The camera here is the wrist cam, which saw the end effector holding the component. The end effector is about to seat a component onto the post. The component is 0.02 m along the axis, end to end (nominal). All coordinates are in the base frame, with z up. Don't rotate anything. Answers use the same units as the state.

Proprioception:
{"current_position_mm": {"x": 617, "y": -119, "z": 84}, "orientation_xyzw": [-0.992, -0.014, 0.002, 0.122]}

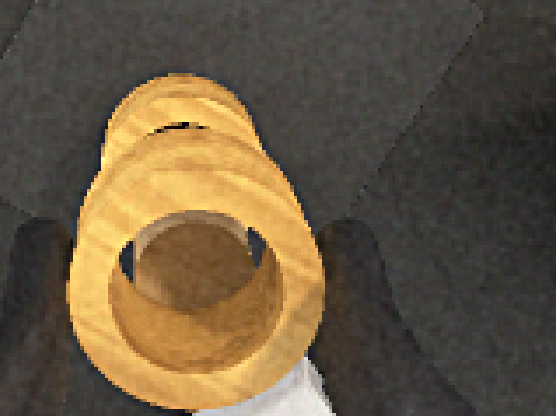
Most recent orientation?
[-0.992, -0.014, 0.002, 0.122]
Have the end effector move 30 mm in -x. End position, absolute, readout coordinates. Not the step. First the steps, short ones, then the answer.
Now at {"x": 617, "y": -119, "z": 84}
Move by {"x": -30, "y": 0, "z": 0}
x: 617 - 30 = 587
y: -119 + 0 = -119
z: 84 + 0 = 84
Answer: {"x": 587, "y": -119, "z": 84}
